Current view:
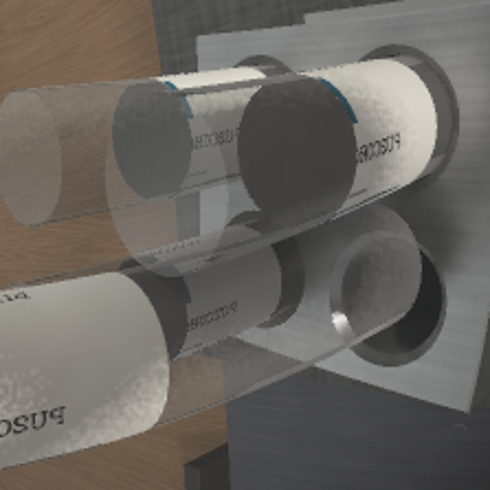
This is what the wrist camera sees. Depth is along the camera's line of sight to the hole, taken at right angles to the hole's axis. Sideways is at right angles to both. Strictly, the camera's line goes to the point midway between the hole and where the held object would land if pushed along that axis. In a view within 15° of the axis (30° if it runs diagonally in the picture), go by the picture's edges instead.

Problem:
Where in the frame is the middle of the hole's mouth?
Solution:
(385, 300)

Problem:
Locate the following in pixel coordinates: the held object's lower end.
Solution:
(373, 264)

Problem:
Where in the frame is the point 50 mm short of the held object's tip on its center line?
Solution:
(162, 342)

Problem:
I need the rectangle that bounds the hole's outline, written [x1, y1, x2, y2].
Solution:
[336, 240, 437, 357]

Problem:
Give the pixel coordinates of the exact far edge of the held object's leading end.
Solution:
(337, 288)

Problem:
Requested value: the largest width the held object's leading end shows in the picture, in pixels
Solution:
112 px

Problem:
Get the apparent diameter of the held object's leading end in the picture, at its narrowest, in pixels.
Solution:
86 px

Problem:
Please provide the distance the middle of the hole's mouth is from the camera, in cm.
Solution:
14.6 cm

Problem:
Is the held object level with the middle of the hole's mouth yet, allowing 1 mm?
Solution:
No

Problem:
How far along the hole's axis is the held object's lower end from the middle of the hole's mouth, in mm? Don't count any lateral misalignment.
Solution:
7.4 mm

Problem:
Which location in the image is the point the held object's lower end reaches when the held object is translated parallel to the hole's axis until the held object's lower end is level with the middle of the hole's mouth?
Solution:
(391, 254)

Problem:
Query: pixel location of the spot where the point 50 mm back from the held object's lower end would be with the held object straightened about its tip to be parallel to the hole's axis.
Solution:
(186, 356)

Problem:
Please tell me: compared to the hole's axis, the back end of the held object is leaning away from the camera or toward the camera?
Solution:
Away
